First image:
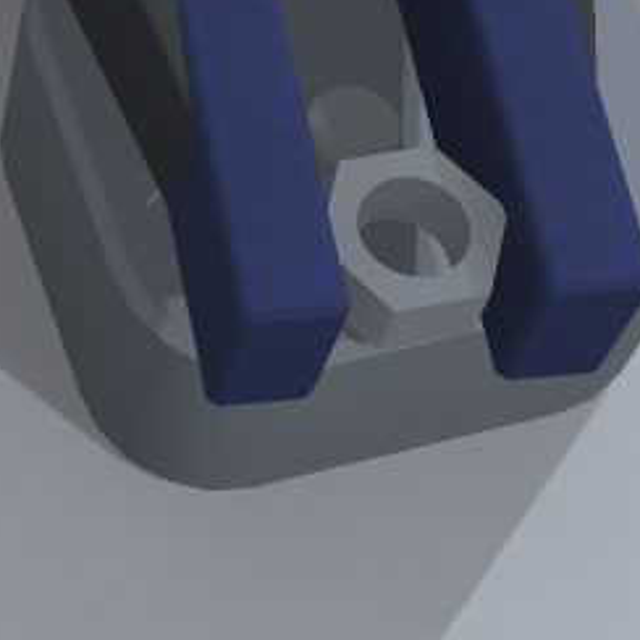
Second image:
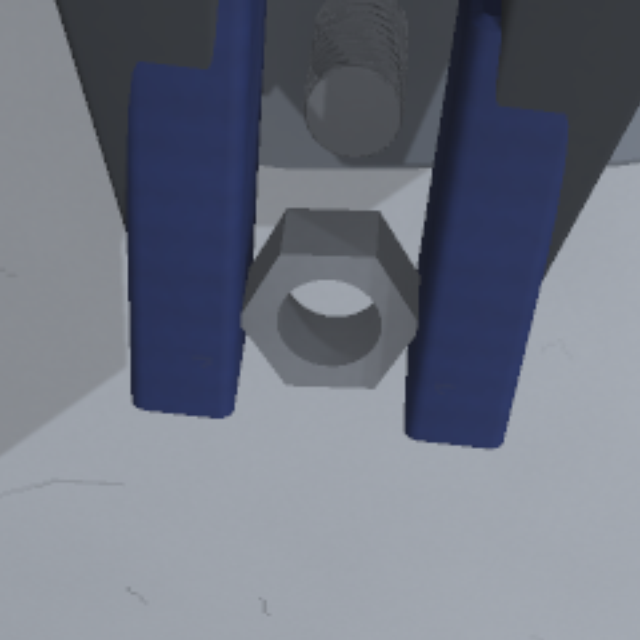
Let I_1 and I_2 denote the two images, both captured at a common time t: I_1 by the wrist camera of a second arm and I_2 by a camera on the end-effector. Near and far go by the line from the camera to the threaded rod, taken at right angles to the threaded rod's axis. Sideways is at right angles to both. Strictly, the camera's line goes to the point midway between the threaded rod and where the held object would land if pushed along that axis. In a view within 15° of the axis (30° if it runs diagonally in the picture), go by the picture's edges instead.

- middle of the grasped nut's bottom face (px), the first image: [395, 268]
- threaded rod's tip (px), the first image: [354, 125]
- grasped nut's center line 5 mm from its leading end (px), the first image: [413, 227]
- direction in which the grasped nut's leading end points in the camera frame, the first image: [0.00, 0.57, 0.82]
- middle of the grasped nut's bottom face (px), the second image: [334, 274]
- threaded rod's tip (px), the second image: [353, 114]
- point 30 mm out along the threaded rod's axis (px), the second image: [316, 474]
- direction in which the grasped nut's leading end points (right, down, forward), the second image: [0.05, -0.75, 0.66]
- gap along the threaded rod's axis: 1 mm
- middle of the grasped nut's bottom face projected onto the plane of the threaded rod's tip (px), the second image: [335, 261]
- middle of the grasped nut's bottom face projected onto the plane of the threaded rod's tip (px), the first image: [391, 279]
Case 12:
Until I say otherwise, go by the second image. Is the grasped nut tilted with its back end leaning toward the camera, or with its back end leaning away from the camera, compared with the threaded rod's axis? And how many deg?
toward, 1 degree
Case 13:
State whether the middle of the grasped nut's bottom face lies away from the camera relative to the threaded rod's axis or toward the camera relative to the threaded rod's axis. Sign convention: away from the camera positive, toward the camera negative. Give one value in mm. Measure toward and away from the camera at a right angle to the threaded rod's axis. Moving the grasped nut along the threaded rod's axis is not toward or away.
+10
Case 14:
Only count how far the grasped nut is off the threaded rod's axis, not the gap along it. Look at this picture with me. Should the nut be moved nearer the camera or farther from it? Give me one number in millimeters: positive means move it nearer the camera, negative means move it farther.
+10 mm
